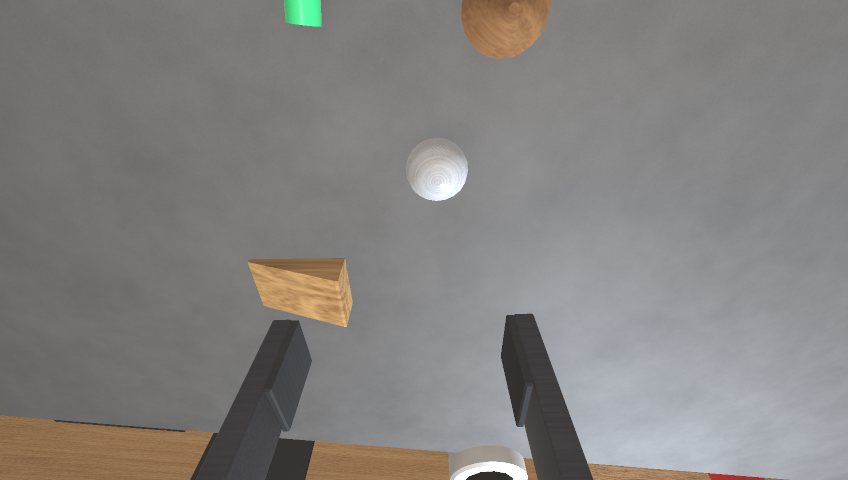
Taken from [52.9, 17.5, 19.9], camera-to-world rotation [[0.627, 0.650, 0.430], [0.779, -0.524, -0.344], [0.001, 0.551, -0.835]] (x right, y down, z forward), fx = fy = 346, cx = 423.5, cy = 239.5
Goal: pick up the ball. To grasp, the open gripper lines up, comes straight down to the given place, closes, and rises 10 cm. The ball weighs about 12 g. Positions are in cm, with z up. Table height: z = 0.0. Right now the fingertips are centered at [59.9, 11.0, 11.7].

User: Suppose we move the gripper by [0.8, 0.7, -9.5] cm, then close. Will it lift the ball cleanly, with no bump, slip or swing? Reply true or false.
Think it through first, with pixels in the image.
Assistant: Open fingertips: [370, 213] and [489, 209]
Their height above the table: 2.1 cm
Way in: clear.
The fingers overlap it by 0.7 cm from their tips.
They only catch its edge, so the first finger pushes it aside.
Answer: false

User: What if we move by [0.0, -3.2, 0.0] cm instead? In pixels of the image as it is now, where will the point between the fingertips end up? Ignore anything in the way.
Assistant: [340, 374]

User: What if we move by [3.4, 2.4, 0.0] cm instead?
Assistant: [513, 359]

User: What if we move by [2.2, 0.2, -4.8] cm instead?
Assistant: [441, 284]

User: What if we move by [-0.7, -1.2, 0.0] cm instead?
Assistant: [365, 341]

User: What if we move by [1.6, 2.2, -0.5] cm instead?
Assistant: [479, 325]

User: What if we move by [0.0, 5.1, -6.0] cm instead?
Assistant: [498, 182]

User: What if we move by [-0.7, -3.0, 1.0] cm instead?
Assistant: [325, 386]
